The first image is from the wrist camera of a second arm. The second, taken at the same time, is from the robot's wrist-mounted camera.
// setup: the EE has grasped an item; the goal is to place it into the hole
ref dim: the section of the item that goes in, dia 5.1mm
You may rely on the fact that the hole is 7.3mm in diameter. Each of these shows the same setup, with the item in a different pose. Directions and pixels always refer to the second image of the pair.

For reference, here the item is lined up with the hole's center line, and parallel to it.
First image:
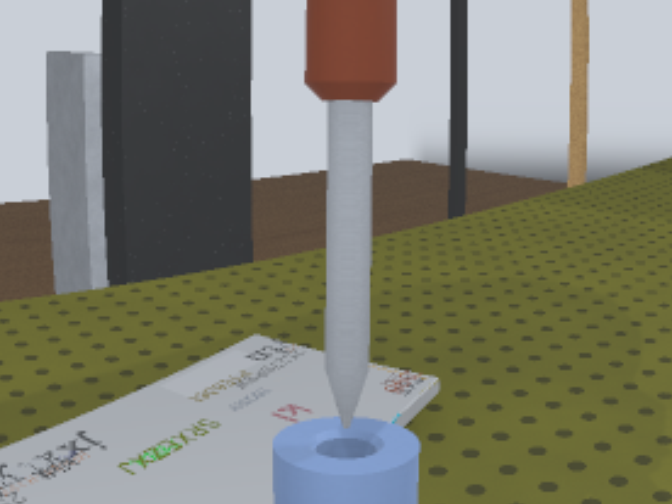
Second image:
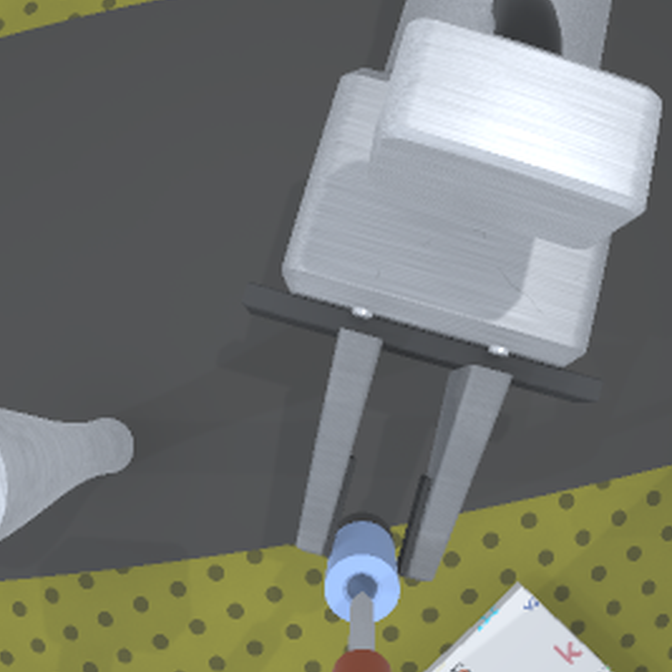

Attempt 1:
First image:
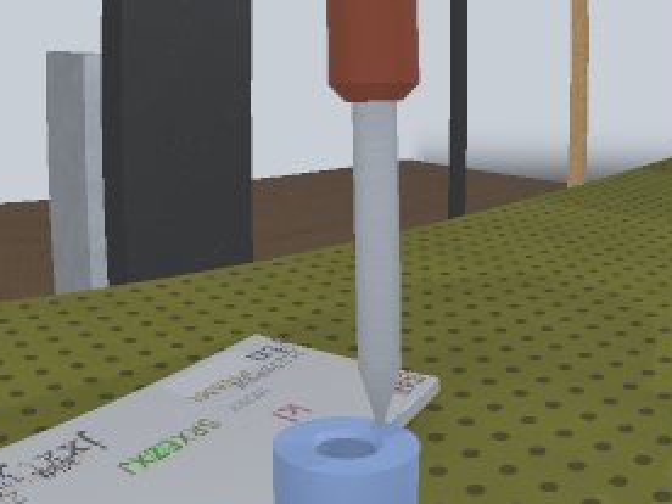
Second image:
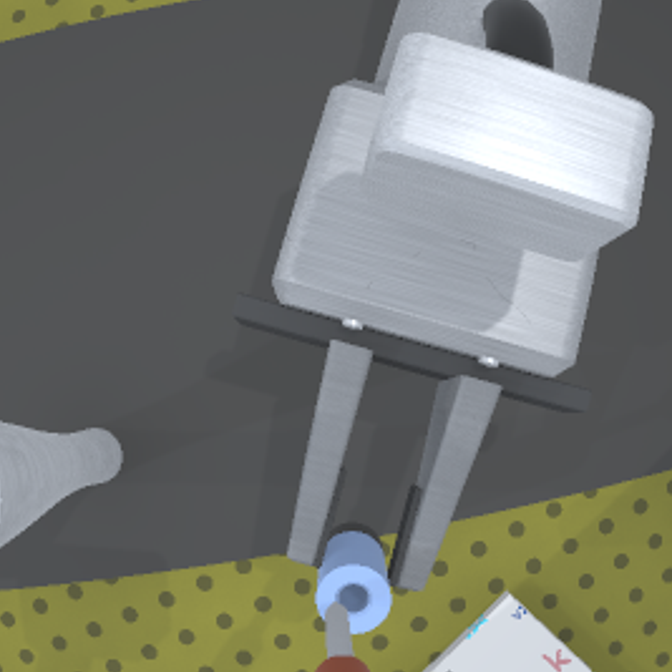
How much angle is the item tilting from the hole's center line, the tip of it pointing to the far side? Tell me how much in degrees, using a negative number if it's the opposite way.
1
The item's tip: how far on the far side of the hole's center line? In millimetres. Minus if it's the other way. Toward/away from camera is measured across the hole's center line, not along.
-0.1
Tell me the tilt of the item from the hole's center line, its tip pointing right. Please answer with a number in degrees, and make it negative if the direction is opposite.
-2
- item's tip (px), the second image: (335, 602)
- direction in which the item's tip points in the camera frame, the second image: [-0.09, 0.01, 1.00]

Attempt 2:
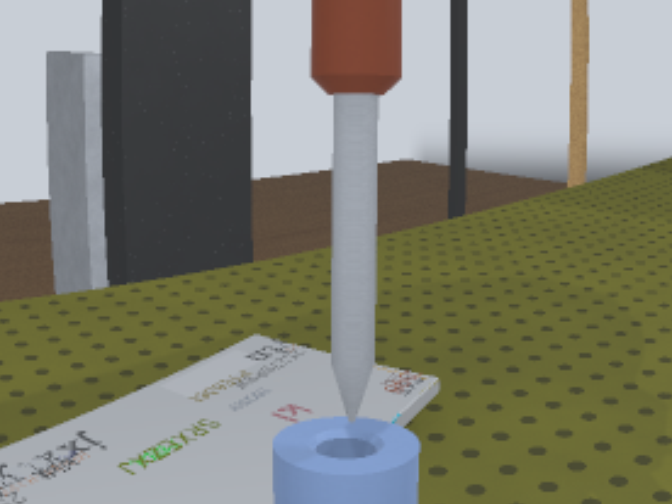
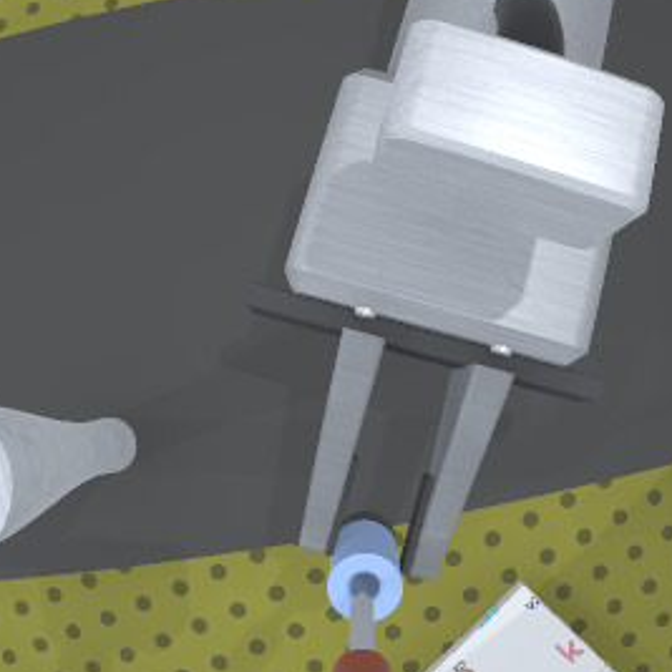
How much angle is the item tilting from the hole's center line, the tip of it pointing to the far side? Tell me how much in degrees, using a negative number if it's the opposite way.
0
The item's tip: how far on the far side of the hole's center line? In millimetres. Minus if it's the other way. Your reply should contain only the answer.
0.1
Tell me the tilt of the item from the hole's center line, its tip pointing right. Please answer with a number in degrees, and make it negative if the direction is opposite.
0
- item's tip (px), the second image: (362, 593)
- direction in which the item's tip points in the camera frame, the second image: [-0.03, -0.02, 1.00]

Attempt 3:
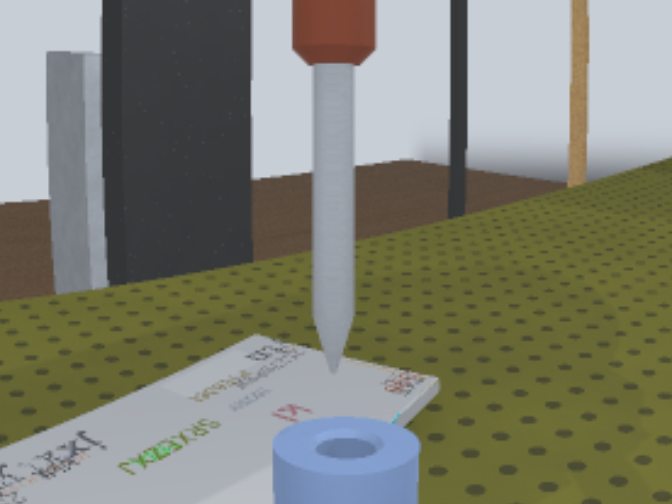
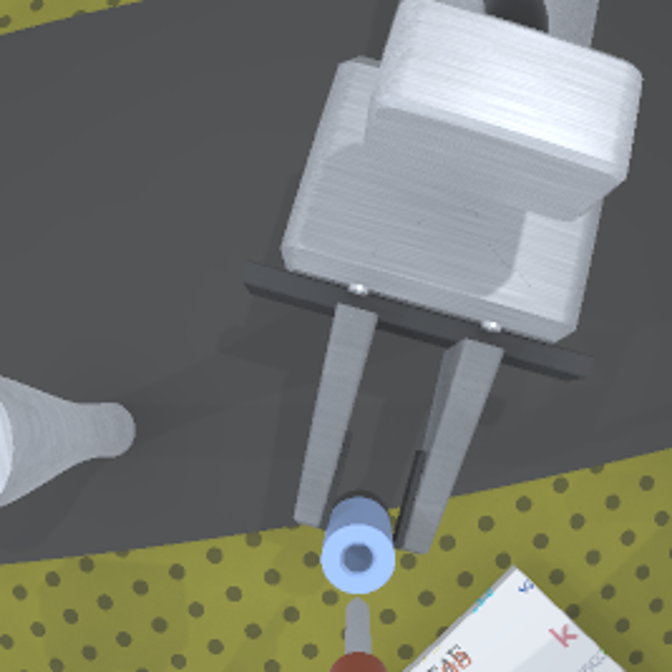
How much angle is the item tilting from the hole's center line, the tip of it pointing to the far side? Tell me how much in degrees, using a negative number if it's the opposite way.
0
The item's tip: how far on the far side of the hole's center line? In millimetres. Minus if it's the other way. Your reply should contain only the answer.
7.3
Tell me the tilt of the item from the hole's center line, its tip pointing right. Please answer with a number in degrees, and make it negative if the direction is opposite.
-1
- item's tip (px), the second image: (357, 598)
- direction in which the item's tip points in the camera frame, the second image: [-0.04, 0.00, 1.00]

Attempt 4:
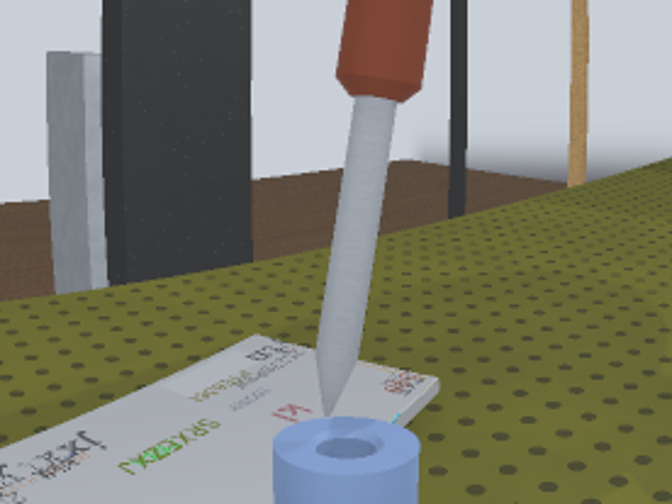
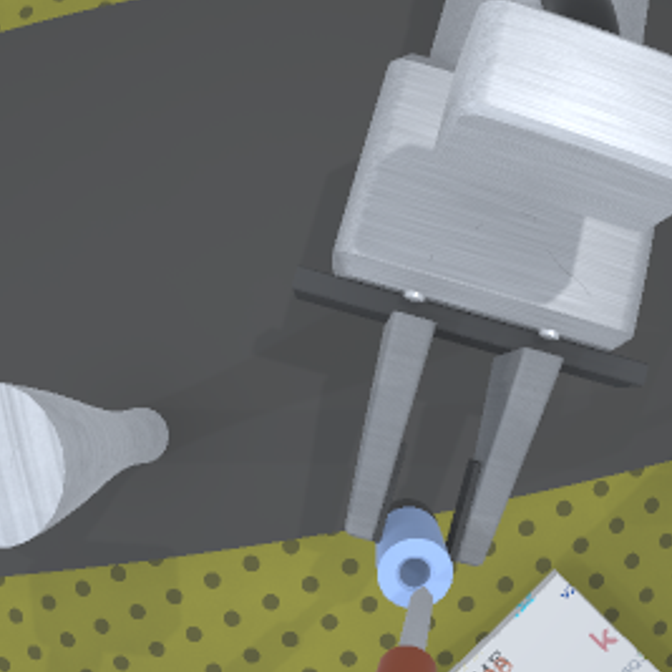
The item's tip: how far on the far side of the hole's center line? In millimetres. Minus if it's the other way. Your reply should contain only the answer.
2.6
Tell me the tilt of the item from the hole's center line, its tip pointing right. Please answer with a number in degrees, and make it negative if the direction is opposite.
9
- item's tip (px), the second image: (424, 587)
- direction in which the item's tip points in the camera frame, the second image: [0.12, -0.03, 0.99]

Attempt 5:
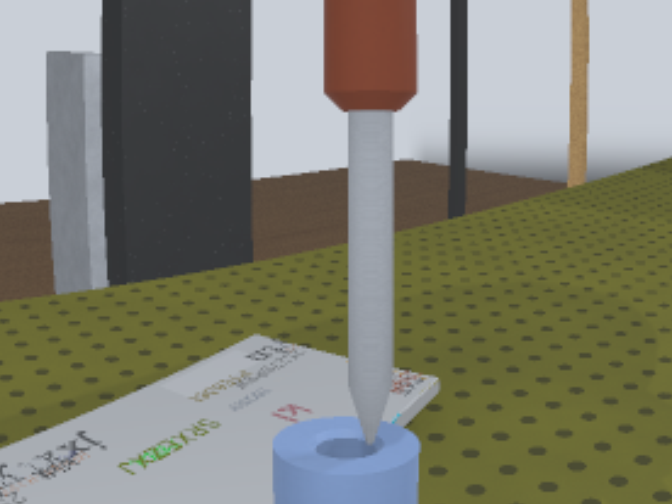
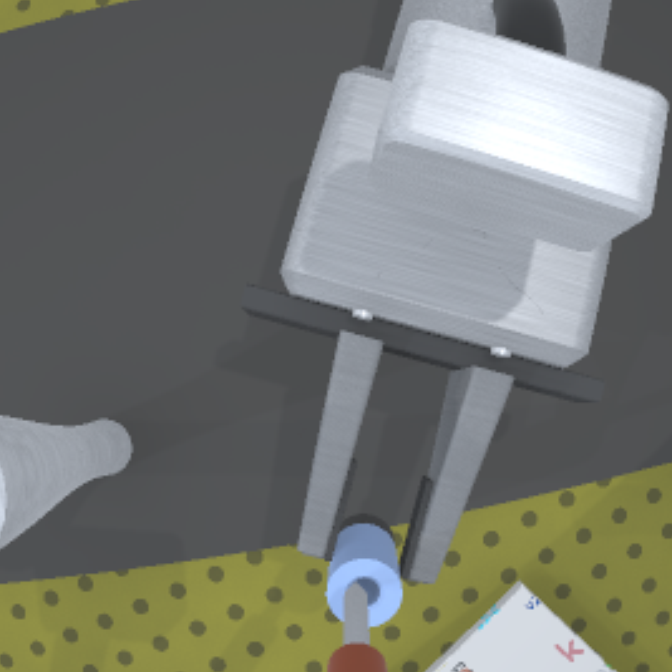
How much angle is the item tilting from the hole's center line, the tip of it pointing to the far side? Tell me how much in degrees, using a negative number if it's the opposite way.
-1
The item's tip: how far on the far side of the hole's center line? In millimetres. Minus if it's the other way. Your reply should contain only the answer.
-2.9
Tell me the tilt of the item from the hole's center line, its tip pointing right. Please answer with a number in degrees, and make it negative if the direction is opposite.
0
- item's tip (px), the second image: (355, 584)
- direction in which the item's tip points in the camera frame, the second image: [-0.04, -0.04, 1.00]
